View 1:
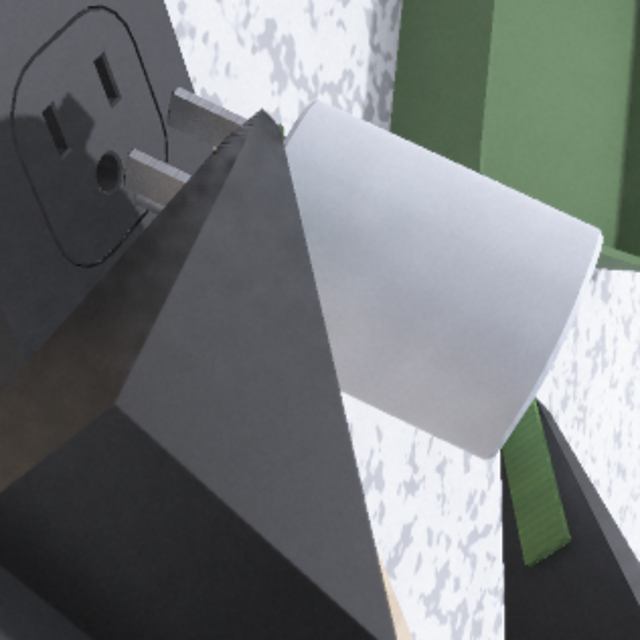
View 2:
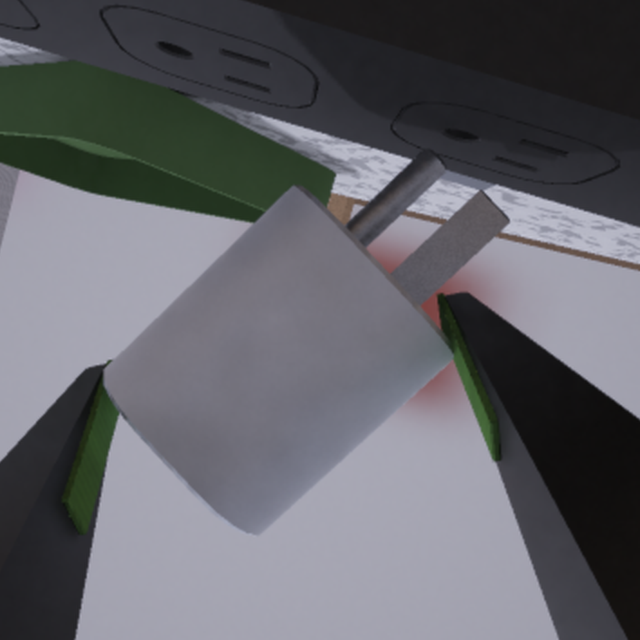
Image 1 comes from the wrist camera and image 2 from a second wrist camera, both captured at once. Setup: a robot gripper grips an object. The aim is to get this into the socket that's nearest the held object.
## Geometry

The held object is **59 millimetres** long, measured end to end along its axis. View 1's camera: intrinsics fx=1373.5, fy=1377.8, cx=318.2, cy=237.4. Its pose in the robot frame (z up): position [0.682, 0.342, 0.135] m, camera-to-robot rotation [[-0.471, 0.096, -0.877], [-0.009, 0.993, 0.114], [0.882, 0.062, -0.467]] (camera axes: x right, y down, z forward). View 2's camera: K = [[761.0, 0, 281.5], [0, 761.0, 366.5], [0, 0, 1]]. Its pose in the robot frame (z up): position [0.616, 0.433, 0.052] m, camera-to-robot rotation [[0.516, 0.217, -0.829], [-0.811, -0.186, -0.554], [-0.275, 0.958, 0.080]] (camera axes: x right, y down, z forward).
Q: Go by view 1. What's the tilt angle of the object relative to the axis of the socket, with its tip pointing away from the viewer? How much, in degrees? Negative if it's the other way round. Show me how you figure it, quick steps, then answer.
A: If it were straight, the object would be seen about 55° from end-on
It's seen about 77° from end-on
Its tail end leans 77 - 55 = 22° away from the viewer, so its tip points toward the viewer
Answer: -22
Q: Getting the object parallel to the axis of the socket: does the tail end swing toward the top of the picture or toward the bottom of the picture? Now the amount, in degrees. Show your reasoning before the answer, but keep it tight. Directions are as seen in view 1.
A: Tip at [144, 160]
50 mm back along its center line: [483, 320]
If it were straight, that would be at [495, 175]
The difference has a component of 154.2 px toward the bottom of the picture
At about 8.05 px/mm, that's 154.2 / 8.05 = 19.2 mm
Its tail end leans asin(19.2 / 50) = 23° that way, so its tip points toward the top of the picture
Answer: 23° up
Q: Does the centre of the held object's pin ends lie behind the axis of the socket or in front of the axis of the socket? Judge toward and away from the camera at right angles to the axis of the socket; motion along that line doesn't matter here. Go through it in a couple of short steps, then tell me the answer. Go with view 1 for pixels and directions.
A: View 1: tip at [144, 160], socket at [95, 137]
View 2: tip at [464, 186], socket at [497, 147]
Let g be the gap along the axis, d the offset away from view 1's camera, and s the offset downward in view 1
s ≈ 2.8 mm
In view 1 it looks 6.5 mm out along the axis: 0.8 g + 0.61 d - 0.01 s = 6.5
In view 2 it looks -3.0 mm across the axis (right is positive): -0.74 d - 0.67 s = -3.0
Solving: g = 7.0 mm, d = 1.5 mm
Answer: behind
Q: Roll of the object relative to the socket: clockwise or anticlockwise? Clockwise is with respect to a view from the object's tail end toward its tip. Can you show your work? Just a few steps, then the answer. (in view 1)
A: Across its tip, its midline runs from [119, 195] to [168, 126]
Matched to the socket, that would run from [120, 191] to [167, 130]
So it's rolled about 6° anticlockwise
Answer: anticlockwise
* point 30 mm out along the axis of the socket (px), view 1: [288, 143]
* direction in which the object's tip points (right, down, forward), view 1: [-0.90, -0.42, 0.08]
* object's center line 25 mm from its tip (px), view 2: [342, 302]
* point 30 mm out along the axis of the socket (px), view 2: [439, 339]
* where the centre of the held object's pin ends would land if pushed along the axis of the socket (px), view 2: [478, 140]
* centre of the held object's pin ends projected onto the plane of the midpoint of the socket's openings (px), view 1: [102, 158]
